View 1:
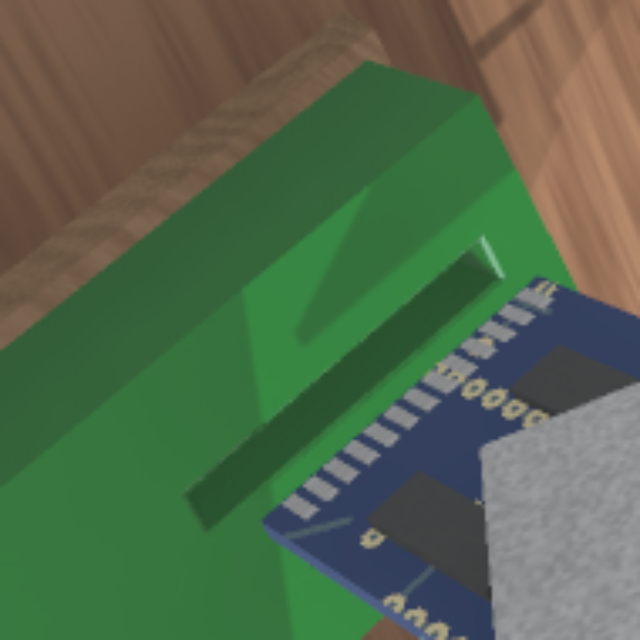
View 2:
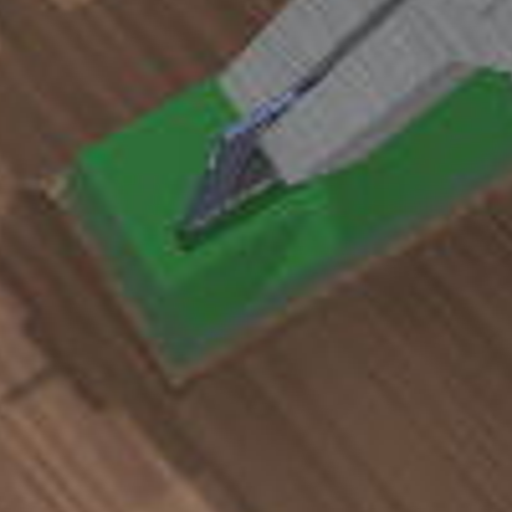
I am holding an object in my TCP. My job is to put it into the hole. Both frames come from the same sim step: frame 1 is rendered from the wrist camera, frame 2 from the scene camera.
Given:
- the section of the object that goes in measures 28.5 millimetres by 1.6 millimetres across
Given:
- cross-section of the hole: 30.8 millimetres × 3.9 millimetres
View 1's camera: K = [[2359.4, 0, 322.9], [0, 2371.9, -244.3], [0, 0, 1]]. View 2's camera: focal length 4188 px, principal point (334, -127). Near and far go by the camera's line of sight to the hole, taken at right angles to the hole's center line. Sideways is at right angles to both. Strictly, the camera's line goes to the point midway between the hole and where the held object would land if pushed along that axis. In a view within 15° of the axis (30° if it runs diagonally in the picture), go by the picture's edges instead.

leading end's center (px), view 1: (406, 401)
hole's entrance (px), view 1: (349, 382)
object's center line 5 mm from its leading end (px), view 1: (443, 421)
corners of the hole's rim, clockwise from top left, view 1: (186, 494), (481, 240), (501, 278), (209, 533)
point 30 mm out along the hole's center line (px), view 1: (583, 509)
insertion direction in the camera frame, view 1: [-0.51, -0.05, 0.86]
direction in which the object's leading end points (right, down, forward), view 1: [-0.51, -0.05, 0.86]
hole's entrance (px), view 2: (270, 189)
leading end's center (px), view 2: (272, 176)
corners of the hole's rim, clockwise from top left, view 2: (170, 231), (353, 125), (367, 147), (185, 254)
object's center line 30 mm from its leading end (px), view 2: (304, 105)
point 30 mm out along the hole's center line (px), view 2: (301, 119)
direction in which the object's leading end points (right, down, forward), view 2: [-0.15, 0.38, 0.91]
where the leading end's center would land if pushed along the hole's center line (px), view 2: (265, 192)
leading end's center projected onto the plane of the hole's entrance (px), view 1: (356, 374)
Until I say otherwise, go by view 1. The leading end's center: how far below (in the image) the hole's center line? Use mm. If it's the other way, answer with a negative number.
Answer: -0.8
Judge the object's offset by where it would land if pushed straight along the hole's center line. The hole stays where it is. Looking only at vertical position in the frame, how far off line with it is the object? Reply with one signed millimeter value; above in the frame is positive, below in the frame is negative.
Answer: +0.8 mm
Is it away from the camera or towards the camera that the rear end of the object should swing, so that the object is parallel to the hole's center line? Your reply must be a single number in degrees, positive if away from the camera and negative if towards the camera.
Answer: 0
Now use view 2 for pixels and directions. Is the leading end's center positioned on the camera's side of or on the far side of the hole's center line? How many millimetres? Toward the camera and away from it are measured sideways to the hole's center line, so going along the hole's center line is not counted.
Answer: camera's side, 0.7 mm
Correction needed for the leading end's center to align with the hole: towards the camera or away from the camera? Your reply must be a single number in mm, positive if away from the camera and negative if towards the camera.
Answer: 0.7
